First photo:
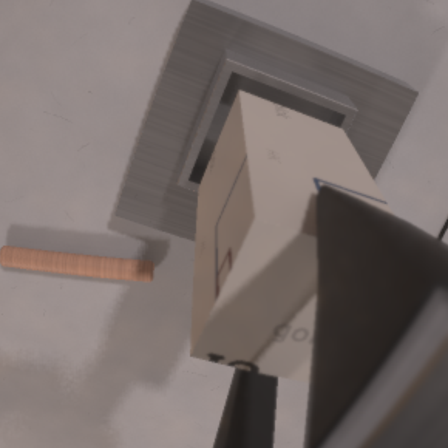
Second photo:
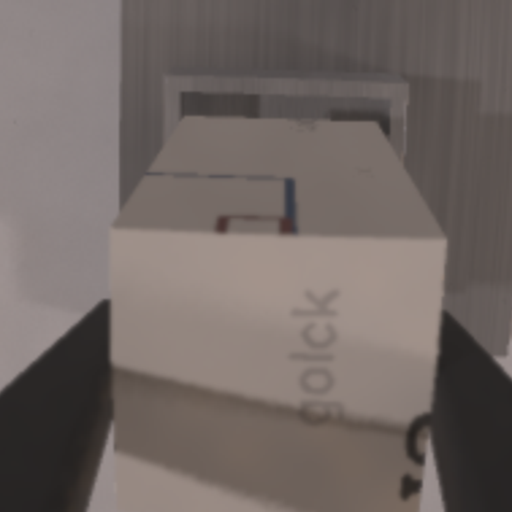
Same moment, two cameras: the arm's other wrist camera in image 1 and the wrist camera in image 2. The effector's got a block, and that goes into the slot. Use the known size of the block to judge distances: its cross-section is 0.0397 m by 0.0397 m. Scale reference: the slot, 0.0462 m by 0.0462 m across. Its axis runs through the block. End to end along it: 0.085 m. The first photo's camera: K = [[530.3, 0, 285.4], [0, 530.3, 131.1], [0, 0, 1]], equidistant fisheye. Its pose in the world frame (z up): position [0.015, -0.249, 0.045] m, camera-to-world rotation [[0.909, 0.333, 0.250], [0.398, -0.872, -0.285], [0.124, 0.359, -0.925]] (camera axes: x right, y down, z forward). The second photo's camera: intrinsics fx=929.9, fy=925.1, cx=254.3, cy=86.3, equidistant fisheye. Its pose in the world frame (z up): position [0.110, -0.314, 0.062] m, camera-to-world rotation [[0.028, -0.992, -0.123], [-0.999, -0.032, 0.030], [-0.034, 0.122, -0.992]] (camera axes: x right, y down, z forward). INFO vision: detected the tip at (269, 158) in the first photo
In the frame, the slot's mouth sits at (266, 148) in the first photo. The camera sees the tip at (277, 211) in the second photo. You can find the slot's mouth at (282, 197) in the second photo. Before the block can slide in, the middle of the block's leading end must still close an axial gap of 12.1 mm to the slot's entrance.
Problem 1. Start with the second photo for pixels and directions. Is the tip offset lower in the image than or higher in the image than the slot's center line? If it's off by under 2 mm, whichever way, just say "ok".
ok
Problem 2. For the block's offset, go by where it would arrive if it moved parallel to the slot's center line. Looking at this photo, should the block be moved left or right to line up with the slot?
It should be moved right.
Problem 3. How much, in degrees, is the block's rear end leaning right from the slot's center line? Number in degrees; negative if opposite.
0.2
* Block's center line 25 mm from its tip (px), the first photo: (277, 191)
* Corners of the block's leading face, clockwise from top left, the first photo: (239, 89), (342, 129), (297, 220), (198, 187)
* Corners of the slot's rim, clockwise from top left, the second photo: (180, 91), (391, 98), (379, 297), (177, 290)
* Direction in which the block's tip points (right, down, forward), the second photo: [0.03, -0.13, 0.99]
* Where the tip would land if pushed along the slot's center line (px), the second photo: (277, 198)
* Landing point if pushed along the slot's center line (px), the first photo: (266, 145)
